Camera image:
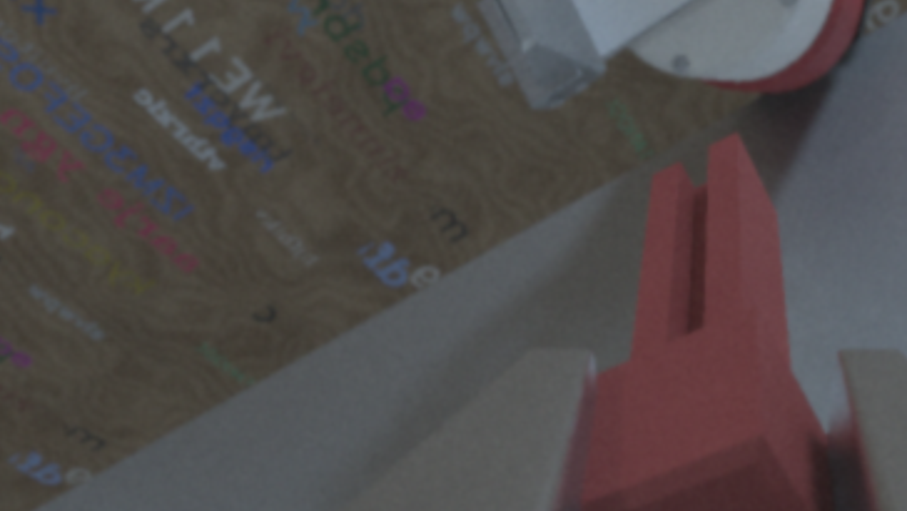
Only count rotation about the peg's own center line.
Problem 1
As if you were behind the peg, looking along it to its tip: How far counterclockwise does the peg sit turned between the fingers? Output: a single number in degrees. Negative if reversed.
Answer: 27
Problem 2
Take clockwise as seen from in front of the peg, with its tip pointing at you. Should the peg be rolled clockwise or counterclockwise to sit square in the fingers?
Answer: Counterclockwise
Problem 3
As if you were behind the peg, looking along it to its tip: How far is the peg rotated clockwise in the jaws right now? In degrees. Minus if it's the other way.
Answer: -27
